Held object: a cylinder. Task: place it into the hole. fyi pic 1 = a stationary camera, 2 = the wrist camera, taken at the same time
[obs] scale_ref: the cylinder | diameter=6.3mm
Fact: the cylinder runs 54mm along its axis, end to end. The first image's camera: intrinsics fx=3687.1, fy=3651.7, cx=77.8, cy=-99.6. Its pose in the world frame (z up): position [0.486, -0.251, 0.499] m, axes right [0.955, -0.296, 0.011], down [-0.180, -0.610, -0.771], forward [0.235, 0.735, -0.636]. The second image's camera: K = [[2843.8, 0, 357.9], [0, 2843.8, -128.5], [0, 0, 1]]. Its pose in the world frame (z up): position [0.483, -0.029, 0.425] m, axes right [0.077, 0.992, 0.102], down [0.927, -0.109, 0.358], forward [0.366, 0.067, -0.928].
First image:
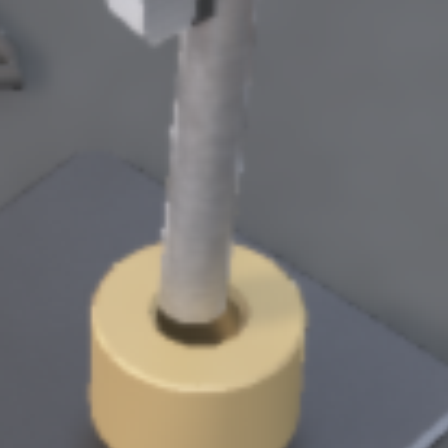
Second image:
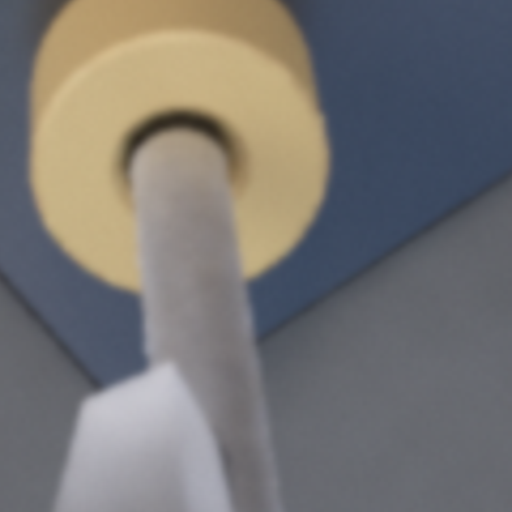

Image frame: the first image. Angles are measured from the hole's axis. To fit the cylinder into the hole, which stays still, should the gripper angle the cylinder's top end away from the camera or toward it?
Angle the top end 2 degrees toward the camera.
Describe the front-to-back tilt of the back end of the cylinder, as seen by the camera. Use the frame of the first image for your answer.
Leaning away from the camera
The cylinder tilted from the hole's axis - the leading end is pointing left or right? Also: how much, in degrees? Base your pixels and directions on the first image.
2° left
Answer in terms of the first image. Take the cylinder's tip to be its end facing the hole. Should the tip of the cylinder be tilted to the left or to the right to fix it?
The tip should be tilted to the right.
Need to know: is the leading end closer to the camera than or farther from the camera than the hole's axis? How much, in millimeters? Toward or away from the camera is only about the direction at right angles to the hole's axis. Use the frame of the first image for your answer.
0.4 mm closer
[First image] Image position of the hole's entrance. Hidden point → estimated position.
(199, 311)
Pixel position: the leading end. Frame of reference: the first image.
(192, 304)
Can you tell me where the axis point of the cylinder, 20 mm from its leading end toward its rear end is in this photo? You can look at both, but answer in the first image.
(207, 141)
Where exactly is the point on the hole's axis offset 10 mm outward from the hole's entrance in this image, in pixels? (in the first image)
(202, 233)
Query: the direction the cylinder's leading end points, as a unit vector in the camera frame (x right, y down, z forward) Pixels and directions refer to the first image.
[-0.05, 0.79, 0.61]
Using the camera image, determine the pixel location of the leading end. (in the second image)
(178, 167)
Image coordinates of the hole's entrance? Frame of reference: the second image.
(180, 169)
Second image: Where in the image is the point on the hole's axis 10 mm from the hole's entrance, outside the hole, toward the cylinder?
(187, 241)
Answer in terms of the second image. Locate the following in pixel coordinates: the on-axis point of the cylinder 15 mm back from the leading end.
(193, 289)
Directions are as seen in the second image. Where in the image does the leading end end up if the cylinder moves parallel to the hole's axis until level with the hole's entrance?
(177, 159)
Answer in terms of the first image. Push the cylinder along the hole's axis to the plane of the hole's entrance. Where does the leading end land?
(191, 314)
